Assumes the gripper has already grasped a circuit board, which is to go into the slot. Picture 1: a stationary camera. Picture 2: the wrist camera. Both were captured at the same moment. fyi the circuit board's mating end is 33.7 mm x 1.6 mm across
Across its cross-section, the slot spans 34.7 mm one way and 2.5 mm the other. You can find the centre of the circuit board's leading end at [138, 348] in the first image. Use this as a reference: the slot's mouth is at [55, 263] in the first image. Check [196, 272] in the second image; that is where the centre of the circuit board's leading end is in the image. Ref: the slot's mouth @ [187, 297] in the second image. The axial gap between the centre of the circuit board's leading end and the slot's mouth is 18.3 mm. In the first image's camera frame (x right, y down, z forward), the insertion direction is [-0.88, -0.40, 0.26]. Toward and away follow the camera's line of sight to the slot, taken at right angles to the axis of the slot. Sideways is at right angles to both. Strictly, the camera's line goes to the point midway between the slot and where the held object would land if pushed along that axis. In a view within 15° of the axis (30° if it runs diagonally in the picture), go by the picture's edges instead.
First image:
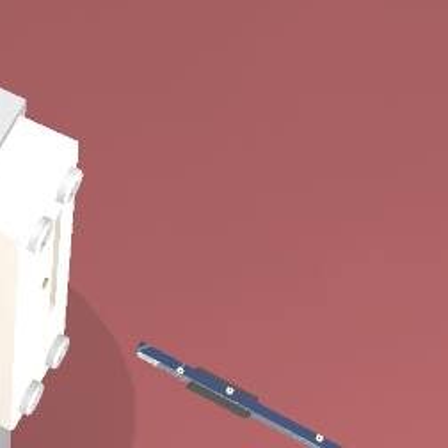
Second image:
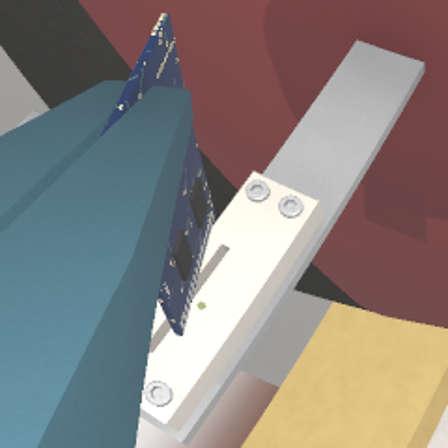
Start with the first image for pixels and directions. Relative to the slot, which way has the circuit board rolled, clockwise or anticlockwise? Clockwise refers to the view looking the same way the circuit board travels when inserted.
anticlockwise
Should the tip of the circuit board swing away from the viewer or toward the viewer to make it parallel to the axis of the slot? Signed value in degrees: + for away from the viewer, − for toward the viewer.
8
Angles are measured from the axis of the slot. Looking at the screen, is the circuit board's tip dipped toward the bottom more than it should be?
No
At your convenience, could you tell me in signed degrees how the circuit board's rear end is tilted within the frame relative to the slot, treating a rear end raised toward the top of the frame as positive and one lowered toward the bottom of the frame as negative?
-3°
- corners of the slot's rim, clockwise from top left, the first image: [62, 207], [55, 304], [48, 316], [55, 220]
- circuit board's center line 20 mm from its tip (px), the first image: [247, 406]
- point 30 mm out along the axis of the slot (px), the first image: [220, 340]
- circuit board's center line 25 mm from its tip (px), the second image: [173, 208]
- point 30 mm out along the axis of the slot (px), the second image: [150, 247]
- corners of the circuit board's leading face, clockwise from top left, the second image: [209, 213], [215, 214], [182, 336], [175, 335]
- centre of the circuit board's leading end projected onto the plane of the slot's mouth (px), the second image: [215, 300]
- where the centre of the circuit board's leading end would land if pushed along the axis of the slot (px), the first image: [37, 301]
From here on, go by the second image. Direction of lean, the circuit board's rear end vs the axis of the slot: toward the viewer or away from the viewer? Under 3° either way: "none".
away
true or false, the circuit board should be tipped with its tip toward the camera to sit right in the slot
false
